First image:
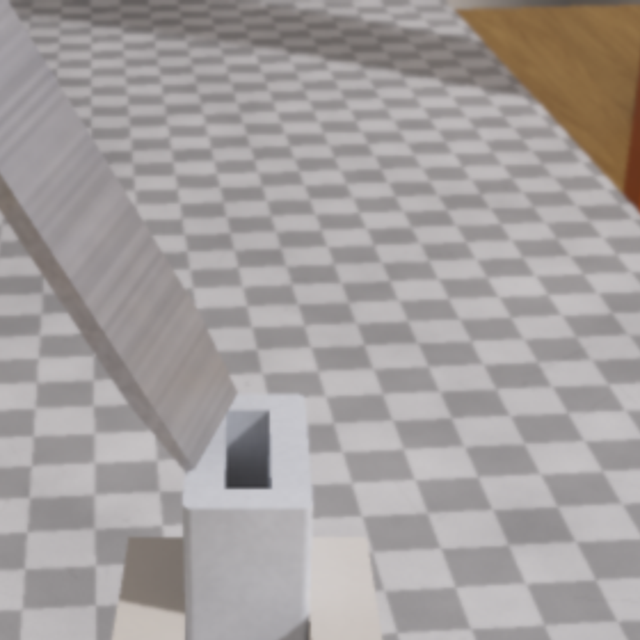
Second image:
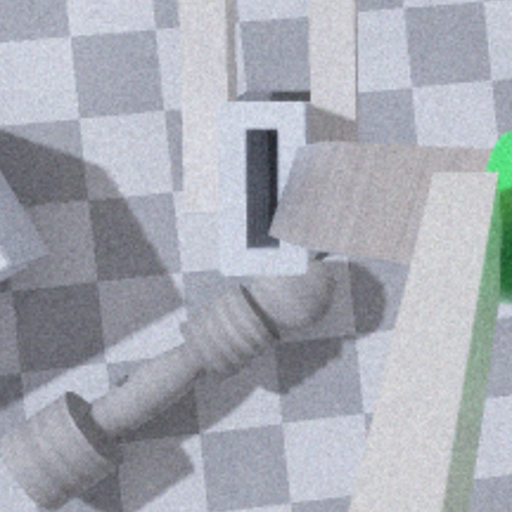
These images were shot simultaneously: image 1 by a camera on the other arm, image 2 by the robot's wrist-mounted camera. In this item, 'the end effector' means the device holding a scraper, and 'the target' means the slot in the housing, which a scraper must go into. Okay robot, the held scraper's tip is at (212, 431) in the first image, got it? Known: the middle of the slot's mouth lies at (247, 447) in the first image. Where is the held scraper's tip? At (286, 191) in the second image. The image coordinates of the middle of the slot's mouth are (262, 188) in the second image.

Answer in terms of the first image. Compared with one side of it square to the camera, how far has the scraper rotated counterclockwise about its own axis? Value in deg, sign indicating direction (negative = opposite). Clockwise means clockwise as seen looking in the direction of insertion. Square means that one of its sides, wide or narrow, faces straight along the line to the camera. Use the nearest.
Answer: -36
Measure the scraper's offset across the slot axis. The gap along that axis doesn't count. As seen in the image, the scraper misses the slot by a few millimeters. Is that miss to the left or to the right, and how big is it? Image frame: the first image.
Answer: To the left, 3 mm
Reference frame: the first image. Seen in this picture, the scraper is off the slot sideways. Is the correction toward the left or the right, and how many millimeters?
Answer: Toward the right, 3 mm
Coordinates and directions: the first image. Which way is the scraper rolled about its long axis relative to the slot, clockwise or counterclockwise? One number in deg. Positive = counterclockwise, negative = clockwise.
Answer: -21
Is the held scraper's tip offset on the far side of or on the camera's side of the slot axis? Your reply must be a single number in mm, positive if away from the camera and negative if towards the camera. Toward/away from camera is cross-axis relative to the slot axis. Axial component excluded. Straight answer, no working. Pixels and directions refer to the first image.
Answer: 0
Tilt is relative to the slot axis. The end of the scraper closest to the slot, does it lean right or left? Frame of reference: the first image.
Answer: It leans right.
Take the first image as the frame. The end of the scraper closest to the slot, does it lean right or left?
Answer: It leans right.
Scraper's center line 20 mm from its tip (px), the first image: (87, 234)
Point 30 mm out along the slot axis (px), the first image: (249, 93)
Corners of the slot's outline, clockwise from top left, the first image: (226, 409), (269, 409), (271, 489), (223, 488)
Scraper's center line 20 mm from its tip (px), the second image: (363, 200)
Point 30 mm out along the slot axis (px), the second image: (233, 205)
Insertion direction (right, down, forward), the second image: [-0.14, -0.04, 0.99]
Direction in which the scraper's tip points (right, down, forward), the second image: [-0.61, -0.04, 0.79]
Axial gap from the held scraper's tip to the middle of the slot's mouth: 1 mm
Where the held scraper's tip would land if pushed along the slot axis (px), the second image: (287, 190)
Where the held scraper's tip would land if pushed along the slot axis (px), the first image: (212, 445)
